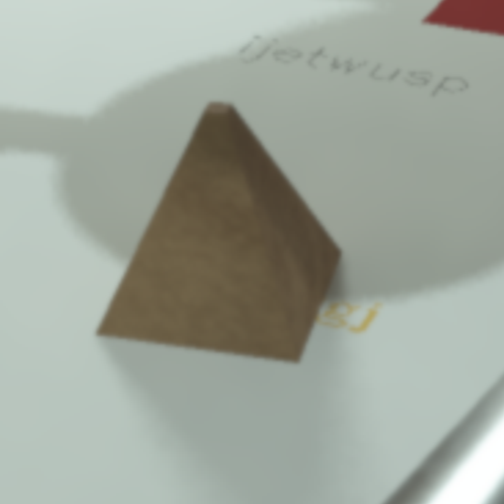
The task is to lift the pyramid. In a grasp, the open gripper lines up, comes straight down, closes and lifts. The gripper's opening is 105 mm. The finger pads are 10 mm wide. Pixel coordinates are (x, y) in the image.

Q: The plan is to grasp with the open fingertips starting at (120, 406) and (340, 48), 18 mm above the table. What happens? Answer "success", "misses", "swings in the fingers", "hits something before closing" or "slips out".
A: success
